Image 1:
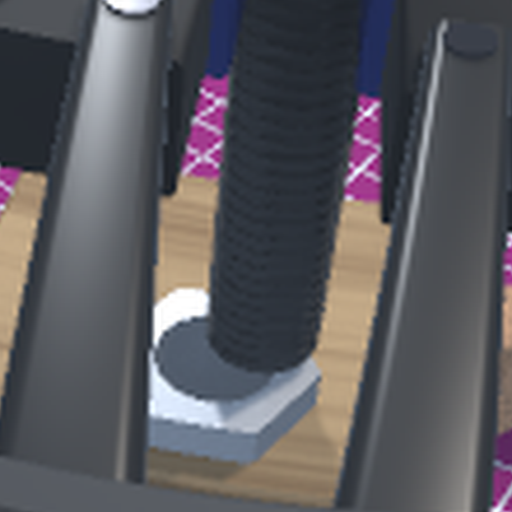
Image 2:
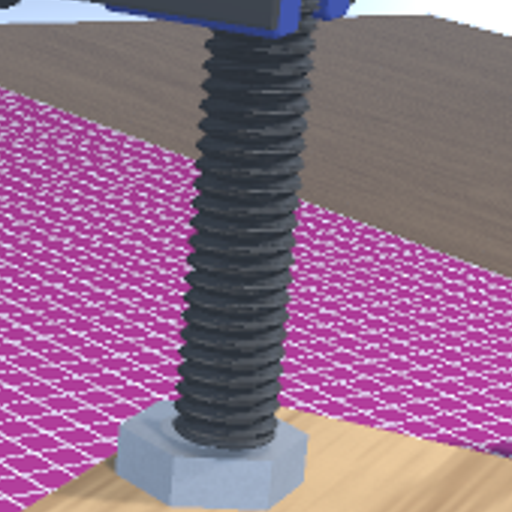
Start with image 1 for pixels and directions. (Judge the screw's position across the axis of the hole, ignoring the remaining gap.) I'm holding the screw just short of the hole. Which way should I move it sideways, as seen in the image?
Left.
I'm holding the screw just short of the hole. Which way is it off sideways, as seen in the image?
Right.
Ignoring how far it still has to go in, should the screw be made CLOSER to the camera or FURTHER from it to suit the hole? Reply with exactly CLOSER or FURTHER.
CLOSER
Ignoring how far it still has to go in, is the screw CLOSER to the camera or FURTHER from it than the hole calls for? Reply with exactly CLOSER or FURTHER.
FURTHER
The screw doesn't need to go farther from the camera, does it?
No, it doesn't.
